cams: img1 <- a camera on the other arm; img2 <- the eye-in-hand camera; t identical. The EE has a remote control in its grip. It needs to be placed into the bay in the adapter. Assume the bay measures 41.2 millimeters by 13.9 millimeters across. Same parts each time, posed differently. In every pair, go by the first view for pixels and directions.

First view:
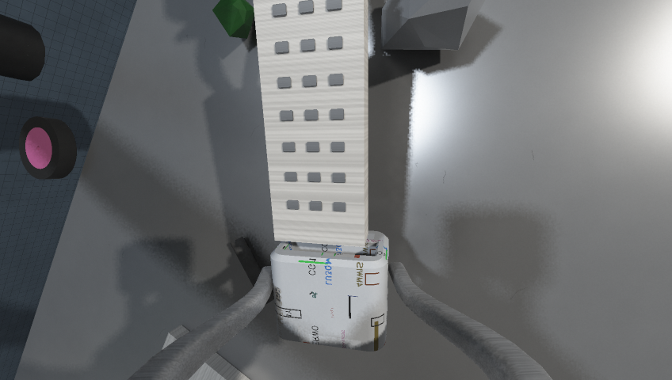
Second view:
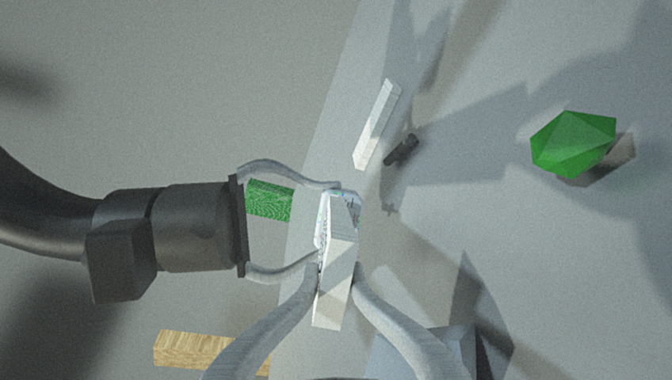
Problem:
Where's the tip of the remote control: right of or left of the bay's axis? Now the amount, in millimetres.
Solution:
3.8 mm left
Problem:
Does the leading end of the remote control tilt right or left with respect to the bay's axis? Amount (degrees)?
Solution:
0.1° right
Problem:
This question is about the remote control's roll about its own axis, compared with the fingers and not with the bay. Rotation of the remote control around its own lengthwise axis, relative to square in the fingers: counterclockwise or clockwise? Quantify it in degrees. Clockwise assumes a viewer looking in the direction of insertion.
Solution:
12.4° clockwise
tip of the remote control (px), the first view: x=321, y=237

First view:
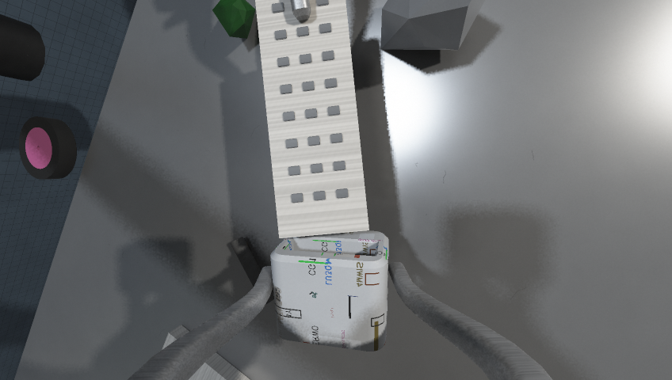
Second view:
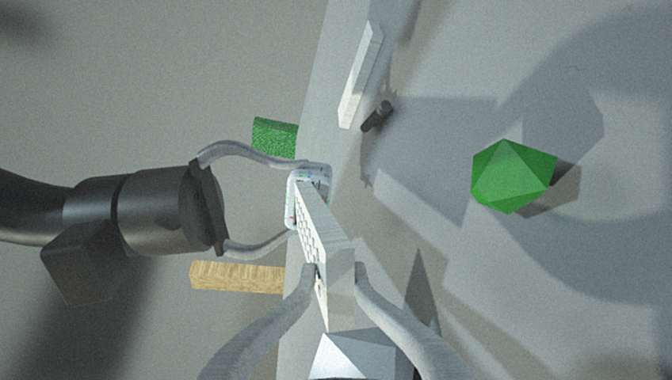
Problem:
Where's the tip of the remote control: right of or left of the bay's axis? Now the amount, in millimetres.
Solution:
2.2 mm left
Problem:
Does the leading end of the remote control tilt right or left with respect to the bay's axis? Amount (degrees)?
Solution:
3.8° right
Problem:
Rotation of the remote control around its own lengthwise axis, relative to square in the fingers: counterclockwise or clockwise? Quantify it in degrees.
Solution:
0.6° counterclockwise
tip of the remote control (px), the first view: x=325, y=232

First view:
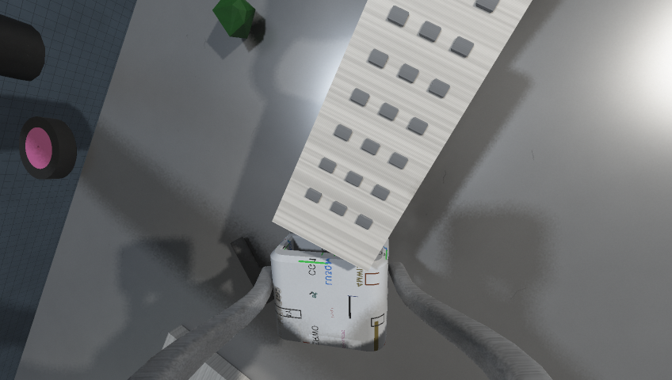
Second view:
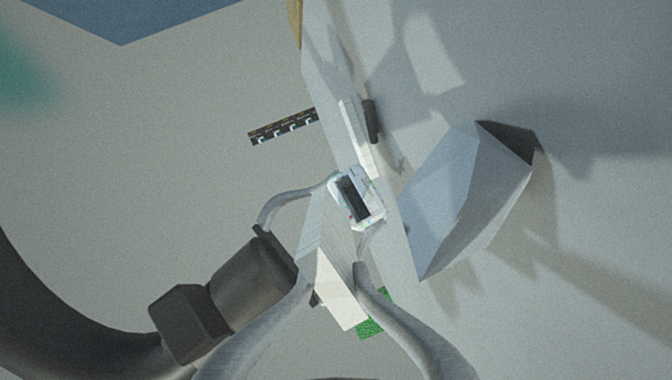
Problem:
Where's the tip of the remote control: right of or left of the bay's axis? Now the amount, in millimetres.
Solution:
3.0 mm left
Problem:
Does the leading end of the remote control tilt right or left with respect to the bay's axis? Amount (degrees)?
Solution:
26.2° left
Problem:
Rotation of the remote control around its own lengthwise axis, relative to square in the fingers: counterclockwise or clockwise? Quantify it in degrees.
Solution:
31.3° counterclockwise
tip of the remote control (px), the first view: x=323, y=239

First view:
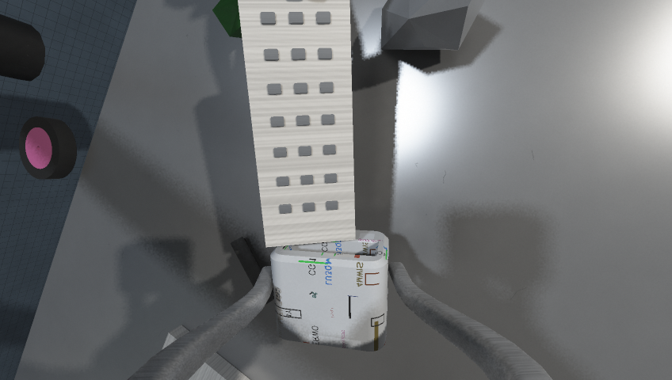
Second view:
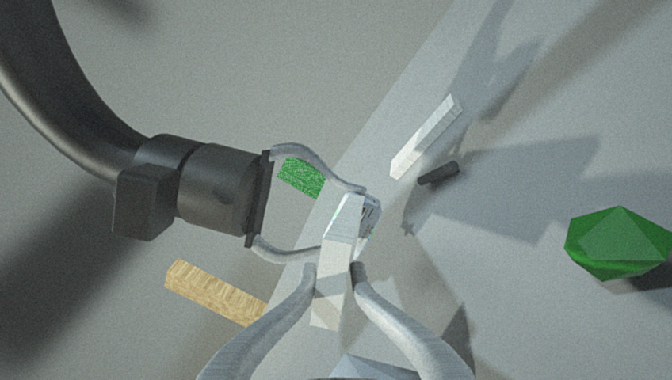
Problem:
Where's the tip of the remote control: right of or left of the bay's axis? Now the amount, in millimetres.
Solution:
8.8 mm left
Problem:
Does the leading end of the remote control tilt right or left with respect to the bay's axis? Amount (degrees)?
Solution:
0.8° right
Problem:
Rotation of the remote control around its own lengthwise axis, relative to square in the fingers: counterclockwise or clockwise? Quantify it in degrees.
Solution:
9.3° clockwise
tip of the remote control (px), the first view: x=311, y=237
